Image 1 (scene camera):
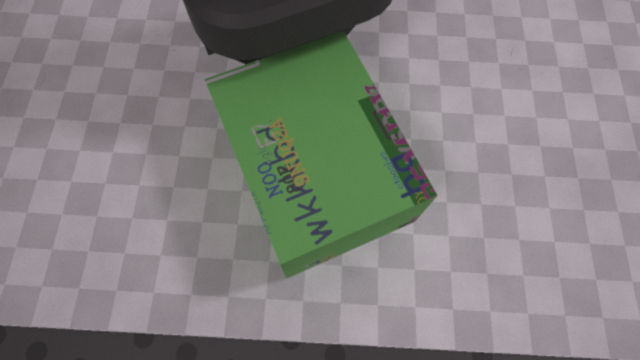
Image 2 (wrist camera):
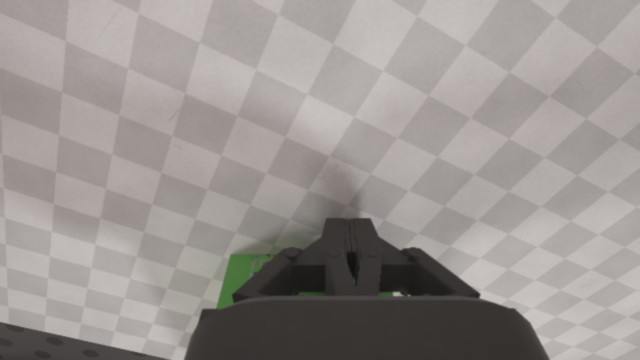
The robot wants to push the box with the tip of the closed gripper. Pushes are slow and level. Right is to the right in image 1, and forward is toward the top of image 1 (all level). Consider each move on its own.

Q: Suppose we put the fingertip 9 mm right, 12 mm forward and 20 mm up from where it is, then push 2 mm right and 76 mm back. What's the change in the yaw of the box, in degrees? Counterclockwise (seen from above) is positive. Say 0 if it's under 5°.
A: 0

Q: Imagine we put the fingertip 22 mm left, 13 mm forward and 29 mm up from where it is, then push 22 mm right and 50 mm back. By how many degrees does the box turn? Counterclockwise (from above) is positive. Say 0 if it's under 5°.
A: 0

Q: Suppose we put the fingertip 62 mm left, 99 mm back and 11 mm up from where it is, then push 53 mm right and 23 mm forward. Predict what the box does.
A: It slides along with almost no turn.
